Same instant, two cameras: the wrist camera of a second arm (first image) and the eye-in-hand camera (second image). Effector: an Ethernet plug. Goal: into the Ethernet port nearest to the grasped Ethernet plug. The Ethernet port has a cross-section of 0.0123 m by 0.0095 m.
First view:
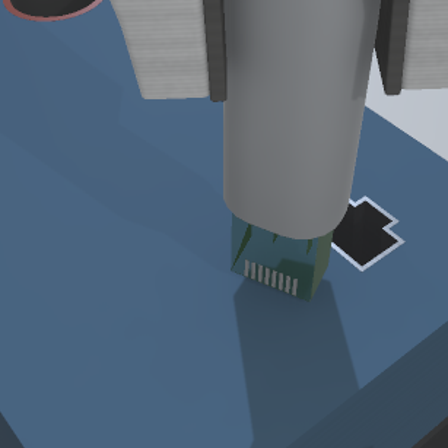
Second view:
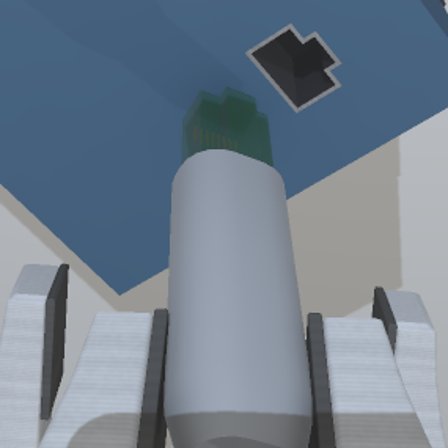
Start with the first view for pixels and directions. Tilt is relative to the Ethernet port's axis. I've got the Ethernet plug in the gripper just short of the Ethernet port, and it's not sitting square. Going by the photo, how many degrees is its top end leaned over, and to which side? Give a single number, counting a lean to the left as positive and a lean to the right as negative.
-4°
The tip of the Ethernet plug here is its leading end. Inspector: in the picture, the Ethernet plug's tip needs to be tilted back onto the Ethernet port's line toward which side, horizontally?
Right
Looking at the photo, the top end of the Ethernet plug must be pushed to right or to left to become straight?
left
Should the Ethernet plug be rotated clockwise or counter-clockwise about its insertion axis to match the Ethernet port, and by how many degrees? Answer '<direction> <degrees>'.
clockwise 26
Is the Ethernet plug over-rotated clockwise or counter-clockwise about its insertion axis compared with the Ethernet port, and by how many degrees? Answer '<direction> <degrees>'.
counter-clockwise 26
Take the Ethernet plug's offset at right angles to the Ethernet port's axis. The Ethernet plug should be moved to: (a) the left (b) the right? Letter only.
b
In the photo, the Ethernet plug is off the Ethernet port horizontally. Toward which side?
The left side
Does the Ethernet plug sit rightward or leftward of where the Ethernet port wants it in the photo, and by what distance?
Leftward, 9.7 mm
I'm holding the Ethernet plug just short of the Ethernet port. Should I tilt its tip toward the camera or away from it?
Toward the camera.
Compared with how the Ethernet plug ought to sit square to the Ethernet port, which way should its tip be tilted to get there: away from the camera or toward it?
Toward it
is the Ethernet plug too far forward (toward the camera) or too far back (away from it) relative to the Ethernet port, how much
too far forward, 9.0 mm
